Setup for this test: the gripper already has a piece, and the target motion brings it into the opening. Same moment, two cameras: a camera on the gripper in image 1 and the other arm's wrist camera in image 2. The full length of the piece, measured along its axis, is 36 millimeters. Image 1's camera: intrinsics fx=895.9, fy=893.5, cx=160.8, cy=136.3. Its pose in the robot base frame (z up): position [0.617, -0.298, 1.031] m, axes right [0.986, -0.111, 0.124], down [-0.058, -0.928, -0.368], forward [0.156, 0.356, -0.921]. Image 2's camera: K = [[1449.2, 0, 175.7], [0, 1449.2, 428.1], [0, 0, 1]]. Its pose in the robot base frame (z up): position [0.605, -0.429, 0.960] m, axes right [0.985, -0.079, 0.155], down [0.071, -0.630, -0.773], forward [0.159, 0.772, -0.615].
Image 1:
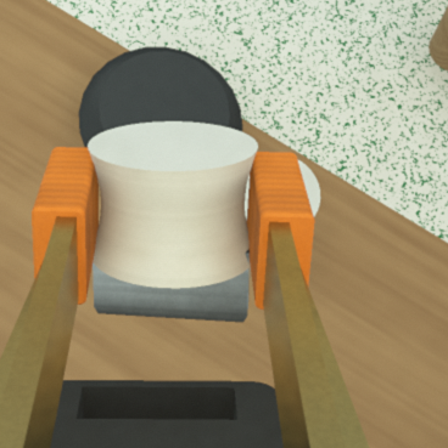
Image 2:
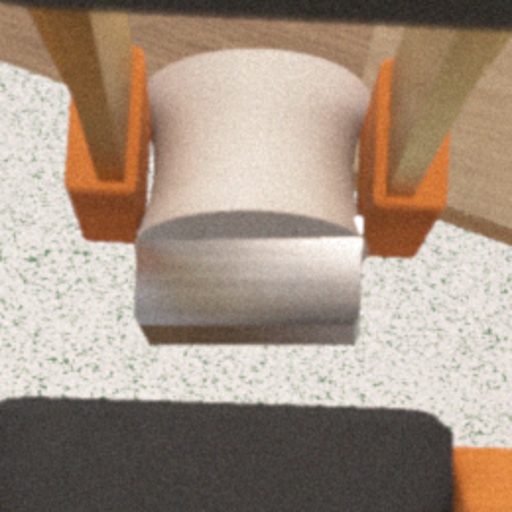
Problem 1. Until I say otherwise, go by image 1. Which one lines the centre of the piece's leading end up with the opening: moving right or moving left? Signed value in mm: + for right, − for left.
-3.3
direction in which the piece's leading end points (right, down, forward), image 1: [0.00, 0.96, 0.29]
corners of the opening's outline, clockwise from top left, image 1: (82, 386), (234, 387), (237, 419), (76, 418)
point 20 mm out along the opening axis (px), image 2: (227, 296)
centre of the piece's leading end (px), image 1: (172, 306)

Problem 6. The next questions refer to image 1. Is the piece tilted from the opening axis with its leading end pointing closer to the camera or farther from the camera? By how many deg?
closer, 1.1°

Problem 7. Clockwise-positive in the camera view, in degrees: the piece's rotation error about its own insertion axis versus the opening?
6.3°
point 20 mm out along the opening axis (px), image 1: (156, 316)
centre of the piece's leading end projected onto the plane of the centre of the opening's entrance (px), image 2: (244, 455)

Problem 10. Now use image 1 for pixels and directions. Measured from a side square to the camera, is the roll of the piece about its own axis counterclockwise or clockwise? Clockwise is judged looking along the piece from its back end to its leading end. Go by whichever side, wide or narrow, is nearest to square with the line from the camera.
clockwise
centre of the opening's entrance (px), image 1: (157, 402)
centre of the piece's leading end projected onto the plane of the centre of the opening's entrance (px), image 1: (173, 378)
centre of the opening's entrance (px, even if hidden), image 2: (222, 441)

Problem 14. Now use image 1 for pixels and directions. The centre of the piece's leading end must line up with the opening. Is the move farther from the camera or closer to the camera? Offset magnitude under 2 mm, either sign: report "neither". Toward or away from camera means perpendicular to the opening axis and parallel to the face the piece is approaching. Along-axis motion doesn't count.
closer

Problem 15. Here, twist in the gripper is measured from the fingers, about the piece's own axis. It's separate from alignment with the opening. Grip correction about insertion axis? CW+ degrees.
-6.4°

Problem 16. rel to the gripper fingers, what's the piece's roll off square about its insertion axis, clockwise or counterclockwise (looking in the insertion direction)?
clockwise
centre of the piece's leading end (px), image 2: (248, 335)
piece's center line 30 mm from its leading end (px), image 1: (172, 170)
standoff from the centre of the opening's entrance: 17.1 mm
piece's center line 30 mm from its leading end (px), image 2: (254, 137)

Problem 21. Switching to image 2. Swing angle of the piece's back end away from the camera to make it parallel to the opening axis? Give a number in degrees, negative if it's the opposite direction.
-1.1

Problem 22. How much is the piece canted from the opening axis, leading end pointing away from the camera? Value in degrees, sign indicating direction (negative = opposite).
-1.1
